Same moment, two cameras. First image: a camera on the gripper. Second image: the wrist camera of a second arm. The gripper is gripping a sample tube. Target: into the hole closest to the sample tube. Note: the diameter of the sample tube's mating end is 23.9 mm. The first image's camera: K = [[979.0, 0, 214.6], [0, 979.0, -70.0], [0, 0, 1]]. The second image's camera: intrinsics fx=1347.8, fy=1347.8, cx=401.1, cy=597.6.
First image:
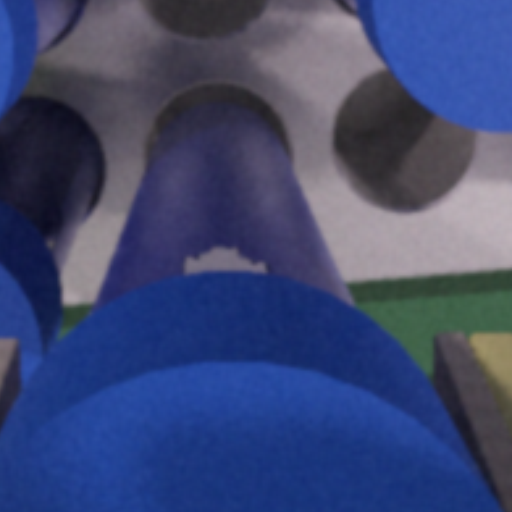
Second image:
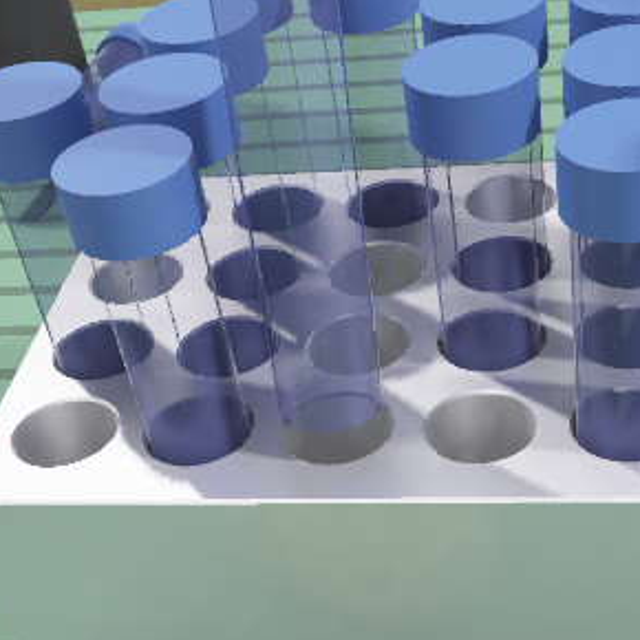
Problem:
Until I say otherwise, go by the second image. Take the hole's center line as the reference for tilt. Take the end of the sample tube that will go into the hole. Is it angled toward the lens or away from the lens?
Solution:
Toward the lens
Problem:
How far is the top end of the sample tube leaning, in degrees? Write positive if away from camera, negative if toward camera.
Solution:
+6°
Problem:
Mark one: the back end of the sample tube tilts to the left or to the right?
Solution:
right
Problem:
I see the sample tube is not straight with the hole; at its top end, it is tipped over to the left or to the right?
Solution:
It is tipped to the right.
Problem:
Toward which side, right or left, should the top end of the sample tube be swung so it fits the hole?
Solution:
left
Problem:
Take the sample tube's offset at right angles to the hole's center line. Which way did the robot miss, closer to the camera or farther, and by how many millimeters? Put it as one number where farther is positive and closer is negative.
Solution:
-1.0 mm
